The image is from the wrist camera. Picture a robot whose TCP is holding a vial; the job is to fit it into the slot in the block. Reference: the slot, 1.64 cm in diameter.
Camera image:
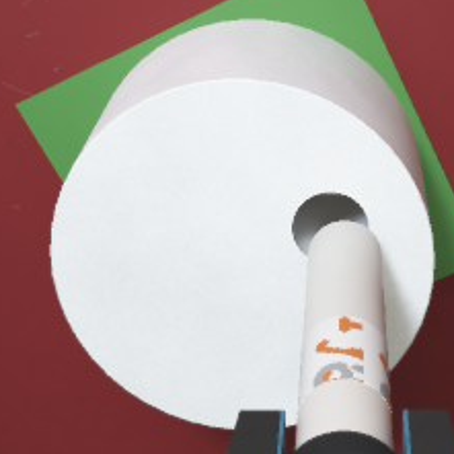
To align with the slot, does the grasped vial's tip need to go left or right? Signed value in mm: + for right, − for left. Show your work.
Tip at (344, 252), slot at (330, 228)
Gap along the axis ≈ 1.6 mm
Pushed straight in, it lands at (344, 250)
Its miss has a component of 14.6 px right
Scale that way ≈ 4.71 px/mm
Offset = 14.6 / 4.71 = 3.1 mm
So: -3.1
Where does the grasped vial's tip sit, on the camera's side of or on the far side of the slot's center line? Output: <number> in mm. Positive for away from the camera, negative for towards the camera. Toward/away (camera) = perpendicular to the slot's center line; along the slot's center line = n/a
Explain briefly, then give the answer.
Tip at (344, 252), slot at (330, 228)
Gap along the axis ≈ 1.6 mm
Pushed straight in, it lands at (344, 250)
Its miss has a component of 21.2 px away from the camera
Scale that way ≈ 4.35 px/mm
Offset = 21.2 / 4.35 = 4.9 mm
So: 4.9
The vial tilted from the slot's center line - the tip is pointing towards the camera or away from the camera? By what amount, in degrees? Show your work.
If it were straight, the vial would be seen about 24° from end-on
It's seen about 24° from end-on
Its tail end leans 24 - 24 = 0°
So: 0 degrees
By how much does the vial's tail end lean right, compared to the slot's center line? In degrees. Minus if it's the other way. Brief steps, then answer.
Tip at (344, 252)
50 mm back along its center line: (344, 367)
If it were straight, that would be at (345, 366)
The difference has a component of 0.5 px left
At about 5.65 px/mm, that's 0.5 / 5.65 = 0.1 mm
Its tail end leans asin(0.1 / 50) = 0° that way
So: 0
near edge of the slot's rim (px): (330, 192)
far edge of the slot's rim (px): (330, 263)
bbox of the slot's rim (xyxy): [291, 192, 369, 263]
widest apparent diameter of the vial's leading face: 66 px
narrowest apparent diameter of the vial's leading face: 60 px
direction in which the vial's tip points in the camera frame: [0.00, -0.47, 0.88]
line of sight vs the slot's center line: 23 degrees
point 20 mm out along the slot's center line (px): (329, 267)
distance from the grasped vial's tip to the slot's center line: 5.8 mm
